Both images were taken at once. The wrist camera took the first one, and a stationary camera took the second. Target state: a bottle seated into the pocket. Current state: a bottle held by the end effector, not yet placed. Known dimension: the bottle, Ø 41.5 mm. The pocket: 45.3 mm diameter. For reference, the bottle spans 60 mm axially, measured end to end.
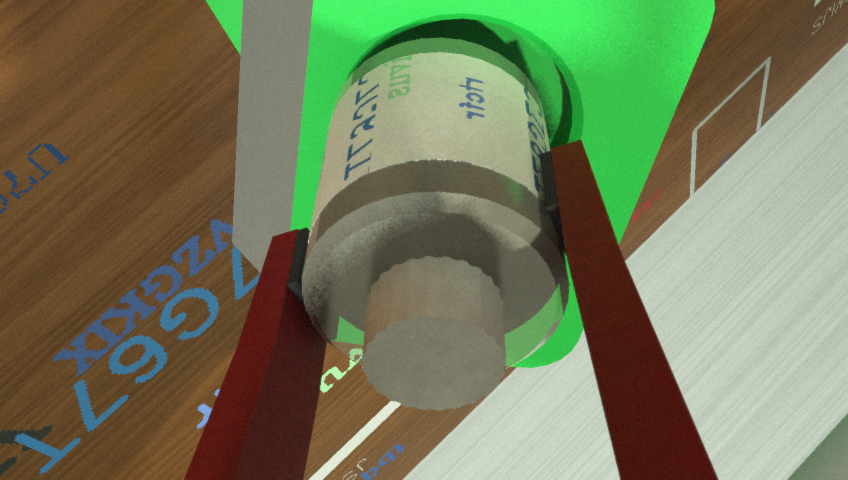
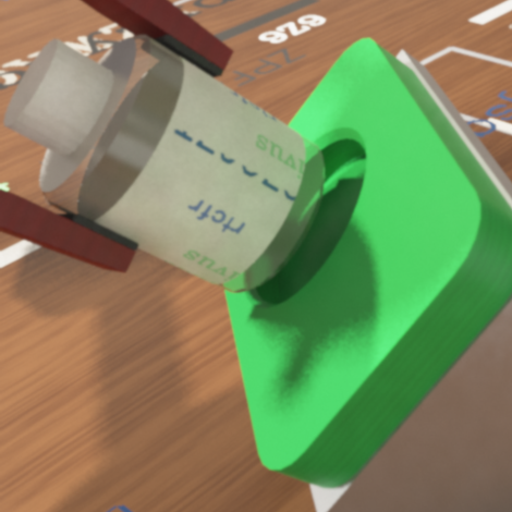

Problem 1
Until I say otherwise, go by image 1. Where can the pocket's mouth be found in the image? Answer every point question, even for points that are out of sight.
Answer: (459, 128)
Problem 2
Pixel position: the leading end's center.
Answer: (437, 128)
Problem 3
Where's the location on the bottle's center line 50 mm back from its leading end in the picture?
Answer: (434, 314)
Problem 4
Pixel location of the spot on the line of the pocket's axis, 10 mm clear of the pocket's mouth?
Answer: (459, 156)
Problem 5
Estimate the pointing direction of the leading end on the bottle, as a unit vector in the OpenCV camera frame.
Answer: [0.02, -0.66, 0.75]
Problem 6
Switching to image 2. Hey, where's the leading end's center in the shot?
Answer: (275, 219)
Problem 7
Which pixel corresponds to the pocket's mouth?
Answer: (301, 215)
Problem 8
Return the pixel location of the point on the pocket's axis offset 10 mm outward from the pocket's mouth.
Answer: (266, 196)
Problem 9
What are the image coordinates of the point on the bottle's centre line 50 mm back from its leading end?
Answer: (78, 108)
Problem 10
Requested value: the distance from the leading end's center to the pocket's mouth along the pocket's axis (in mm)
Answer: 4 mm
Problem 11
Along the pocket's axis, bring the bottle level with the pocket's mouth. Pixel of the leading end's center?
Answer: (289, 226)
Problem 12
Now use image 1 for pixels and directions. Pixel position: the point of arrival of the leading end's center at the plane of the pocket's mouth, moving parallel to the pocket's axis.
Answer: (438, 117)
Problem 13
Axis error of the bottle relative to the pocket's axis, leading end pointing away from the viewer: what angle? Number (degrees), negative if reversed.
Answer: -1
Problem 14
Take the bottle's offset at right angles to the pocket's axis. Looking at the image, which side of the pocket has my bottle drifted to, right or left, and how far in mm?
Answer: Left, 4 mm
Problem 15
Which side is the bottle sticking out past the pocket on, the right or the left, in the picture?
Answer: left
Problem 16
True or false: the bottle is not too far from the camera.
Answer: True
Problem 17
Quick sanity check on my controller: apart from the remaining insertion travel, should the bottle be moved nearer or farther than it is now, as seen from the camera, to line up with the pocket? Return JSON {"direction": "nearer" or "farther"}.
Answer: {"direction": "farther"}
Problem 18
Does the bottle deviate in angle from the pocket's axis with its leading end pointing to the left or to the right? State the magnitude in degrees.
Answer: left, 1 deg
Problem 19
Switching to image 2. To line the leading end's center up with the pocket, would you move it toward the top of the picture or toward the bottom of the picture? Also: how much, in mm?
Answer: up, 4 mm
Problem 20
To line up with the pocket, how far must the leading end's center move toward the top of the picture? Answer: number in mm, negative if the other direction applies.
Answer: +4
